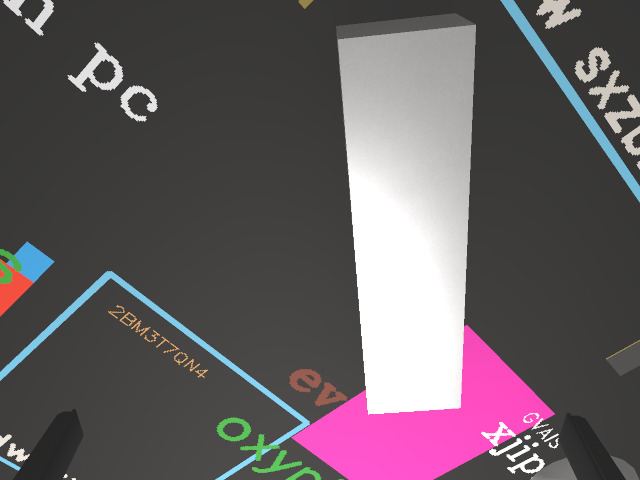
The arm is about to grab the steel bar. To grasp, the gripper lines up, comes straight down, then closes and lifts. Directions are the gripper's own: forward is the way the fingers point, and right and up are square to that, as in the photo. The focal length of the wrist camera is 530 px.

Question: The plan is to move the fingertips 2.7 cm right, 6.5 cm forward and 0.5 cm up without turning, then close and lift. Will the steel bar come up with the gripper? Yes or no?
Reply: Yes

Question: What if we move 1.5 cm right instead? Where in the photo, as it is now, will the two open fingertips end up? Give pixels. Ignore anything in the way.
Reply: (145, 422) and (627, 426)

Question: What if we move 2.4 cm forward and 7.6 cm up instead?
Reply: (45, 52) and (602, 55)

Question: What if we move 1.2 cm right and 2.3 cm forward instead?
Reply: (162, 352) and (574, 355)

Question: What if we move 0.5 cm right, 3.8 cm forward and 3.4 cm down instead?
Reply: (167, 402) and (507, 405)

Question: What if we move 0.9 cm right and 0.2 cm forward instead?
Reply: (124, 415) and (599, 419)
